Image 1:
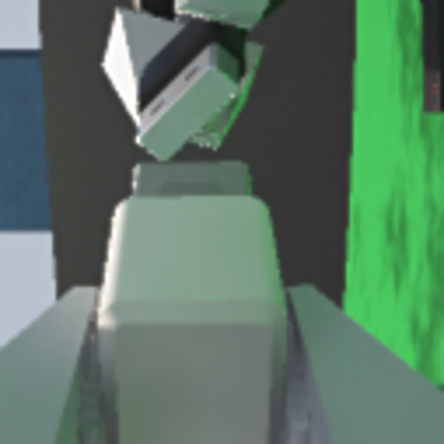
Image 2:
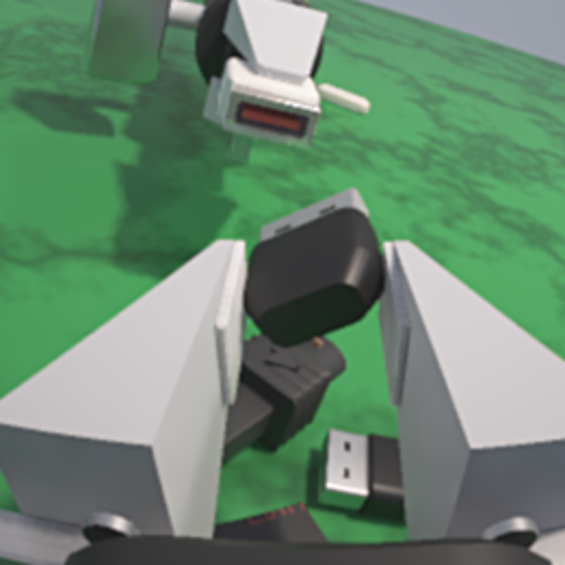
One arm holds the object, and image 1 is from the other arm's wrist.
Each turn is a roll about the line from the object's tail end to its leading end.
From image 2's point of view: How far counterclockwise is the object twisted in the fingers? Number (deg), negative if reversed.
+27

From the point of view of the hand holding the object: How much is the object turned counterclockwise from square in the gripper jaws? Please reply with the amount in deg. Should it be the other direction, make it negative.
+27
